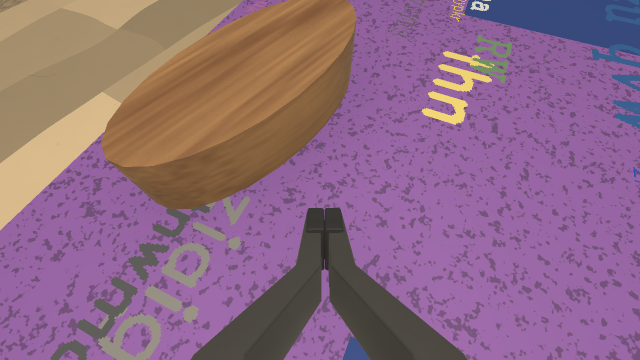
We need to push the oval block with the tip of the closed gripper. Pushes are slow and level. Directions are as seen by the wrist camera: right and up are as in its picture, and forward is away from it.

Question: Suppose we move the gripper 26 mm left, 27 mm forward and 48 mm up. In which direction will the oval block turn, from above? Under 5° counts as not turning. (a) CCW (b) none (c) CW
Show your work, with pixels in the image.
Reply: The push goes from [324, 227] to [269, 118].
In the image, it goes mostly up.
The center of mass is at [256, 93]. Projected to the push's height, it's at [259, 102].
The push's line passes through the center of mass.
Pushing up, through the center of mass, slides it with almost no turn.
Answer: b
